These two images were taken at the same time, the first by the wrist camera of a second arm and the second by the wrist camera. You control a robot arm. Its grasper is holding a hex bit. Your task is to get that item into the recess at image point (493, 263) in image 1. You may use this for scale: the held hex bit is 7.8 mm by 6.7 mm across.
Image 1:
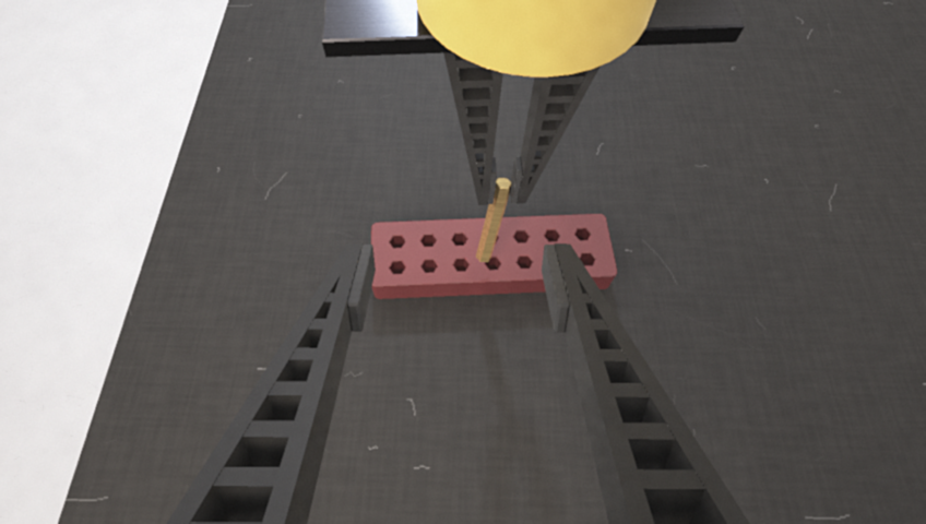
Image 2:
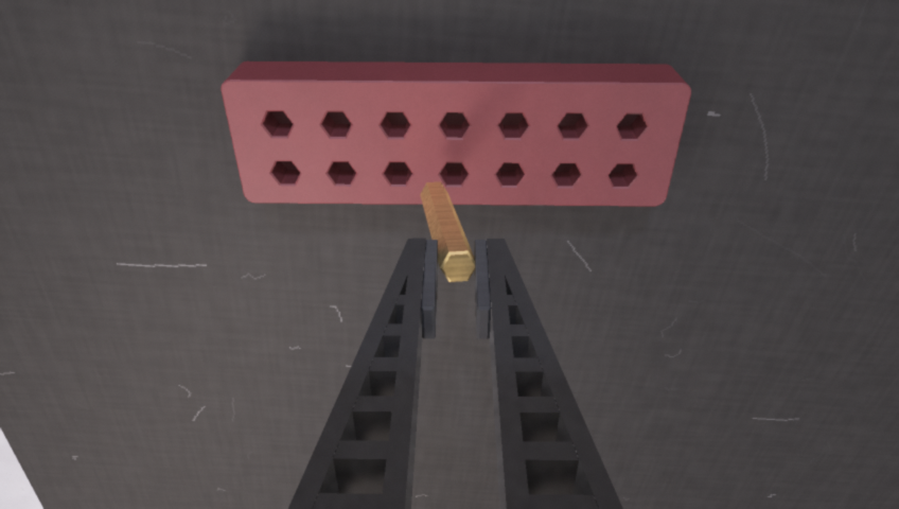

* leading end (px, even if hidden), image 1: (483, 257)
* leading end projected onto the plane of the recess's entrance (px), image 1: (482, 265)
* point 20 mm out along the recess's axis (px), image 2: (453, 210)
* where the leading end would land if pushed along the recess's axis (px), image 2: (434, 178)
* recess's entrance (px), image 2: (454, 174)
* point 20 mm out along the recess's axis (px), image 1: (496, 244)
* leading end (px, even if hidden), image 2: (433, 193)

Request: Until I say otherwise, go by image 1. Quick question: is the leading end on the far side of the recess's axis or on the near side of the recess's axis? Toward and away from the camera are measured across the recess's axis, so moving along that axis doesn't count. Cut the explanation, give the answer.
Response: near side

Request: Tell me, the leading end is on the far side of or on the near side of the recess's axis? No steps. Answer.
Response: near side
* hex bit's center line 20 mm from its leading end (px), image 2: (442, 217)
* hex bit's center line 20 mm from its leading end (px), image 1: (490, 230)
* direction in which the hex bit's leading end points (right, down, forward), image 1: [-0.13, 0.63, 0.76]
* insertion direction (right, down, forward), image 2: [0.01, -0.57, 0.82]

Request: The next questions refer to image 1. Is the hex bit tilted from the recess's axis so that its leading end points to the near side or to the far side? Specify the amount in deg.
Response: 13° to the near side

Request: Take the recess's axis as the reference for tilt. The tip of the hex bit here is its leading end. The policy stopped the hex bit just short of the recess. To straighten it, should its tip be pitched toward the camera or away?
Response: Its tip should be pitched away from the camera.

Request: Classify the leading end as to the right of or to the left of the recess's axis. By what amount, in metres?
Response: 0.005 m left

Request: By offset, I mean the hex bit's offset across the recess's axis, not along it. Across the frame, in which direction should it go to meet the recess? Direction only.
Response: right
